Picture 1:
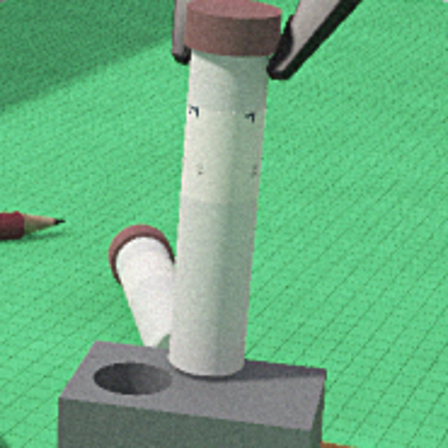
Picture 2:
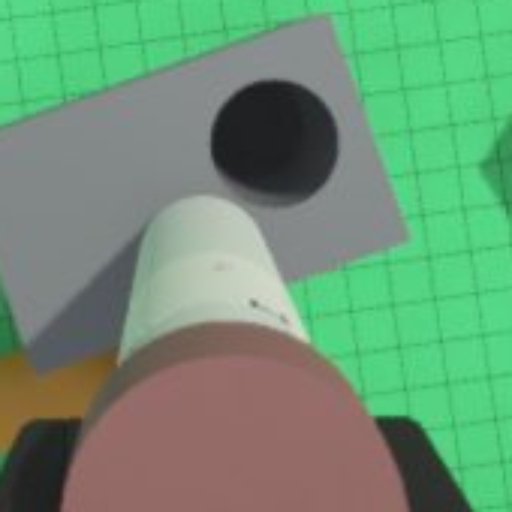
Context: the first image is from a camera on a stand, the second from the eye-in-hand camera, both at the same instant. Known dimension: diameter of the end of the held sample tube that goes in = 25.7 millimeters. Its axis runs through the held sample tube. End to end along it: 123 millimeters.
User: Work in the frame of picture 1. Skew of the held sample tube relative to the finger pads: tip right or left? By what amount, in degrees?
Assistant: Left, 2°
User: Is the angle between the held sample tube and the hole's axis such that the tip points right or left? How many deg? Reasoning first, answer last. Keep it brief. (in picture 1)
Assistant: Tip at (206, 362)
50 mm back along its center line: (217, 223)
If it were straight, that would be at (214, 222)
The difference has a component of 2.6 px right
At about 3.01 px/mm, that's 2.6 / 3.01 = 0.9 mm
Its tail end leans asin(0.9 / 50) = 1° that way, so its tip points left
=> Left, 1°
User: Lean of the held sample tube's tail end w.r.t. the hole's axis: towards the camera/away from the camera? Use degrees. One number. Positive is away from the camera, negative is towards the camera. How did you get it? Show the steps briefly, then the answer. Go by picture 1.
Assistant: If it were straight, the held sample tube would be seen about 67° from end-on
It's seen about 66° from end-on
Its tail end leans 67 - 66 = 1° towards the camera, so its tip points away from the camera
=> -1
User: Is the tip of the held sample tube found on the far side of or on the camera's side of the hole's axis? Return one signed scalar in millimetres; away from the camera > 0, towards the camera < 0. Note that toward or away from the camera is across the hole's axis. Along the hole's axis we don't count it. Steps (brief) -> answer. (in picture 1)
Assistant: Tip at (206, 362), hole at (132, 378)
Gap along the axis ≈ 1.6 mm
Pushed straight in, it lands at (205, 367)
Its miss has a component of 15.4 px away from the camera
Scale that way ≈ 1.21 px/mm
Offset = 15.4 / 1.21 = 12.7 mm
=> 12.7
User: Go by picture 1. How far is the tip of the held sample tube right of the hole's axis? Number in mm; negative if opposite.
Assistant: 24.3
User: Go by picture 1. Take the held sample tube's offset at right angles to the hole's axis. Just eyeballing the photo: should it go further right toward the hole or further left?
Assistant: It should go further left.
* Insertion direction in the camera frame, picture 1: [-0.05, 0.97, 0.24]
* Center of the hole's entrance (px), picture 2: (274, 143)
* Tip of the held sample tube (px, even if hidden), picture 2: (202, 259)
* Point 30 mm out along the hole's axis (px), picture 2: (293, 158)
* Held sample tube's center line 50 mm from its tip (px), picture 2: (210, 321)
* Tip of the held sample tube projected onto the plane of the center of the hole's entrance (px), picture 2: (202, 257)
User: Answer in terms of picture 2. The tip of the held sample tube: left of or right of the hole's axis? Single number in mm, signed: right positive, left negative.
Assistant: -14.8
